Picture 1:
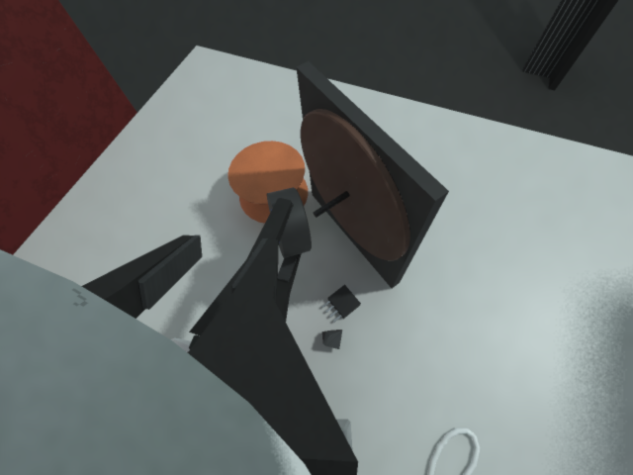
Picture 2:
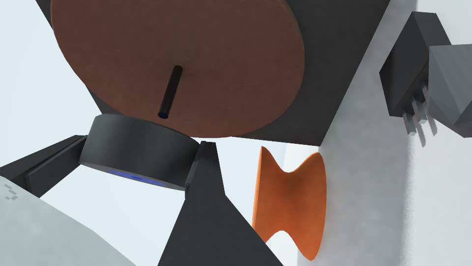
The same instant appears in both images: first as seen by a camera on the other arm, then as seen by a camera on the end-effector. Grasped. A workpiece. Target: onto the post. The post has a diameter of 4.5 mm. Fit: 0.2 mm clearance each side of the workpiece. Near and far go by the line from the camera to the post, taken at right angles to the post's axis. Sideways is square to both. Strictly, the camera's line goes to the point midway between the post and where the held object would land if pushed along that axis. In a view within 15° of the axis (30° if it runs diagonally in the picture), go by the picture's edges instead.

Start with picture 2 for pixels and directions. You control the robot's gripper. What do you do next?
Tilt the workpiece's back end 18° nearer to the camera, pivoting on its leading end. Move the workpiece 2 mm to the right and 2 mm nearer to the camera. Then slide it straight on.
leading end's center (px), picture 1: (302, 219)
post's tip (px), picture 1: (314, 214)
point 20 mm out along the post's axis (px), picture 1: (290, 230)
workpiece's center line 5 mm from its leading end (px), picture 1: (294, 221)
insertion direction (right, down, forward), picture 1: [0.81, -0.54, 0.25]
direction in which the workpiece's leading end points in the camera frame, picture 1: [0.94, -0.25, 0.22]
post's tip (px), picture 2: (162, 115)
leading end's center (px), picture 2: (151, 134)
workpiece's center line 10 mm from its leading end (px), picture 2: (143, 157)
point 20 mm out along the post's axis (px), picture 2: (149, 156)
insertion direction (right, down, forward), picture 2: [0.13, -0.82, 0.55]
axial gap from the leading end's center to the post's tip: 9 mm
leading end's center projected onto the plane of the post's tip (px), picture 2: (157, 116)
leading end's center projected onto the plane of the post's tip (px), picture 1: (313, 211)
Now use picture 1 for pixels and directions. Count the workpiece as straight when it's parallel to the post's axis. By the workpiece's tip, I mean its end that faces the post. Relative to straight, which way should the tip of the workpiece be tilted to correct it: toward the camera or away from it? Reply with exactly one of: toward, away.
away
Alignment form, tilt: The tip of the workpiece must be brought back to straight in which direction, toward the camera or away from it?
The tip must be brought back 3° away from the camera.
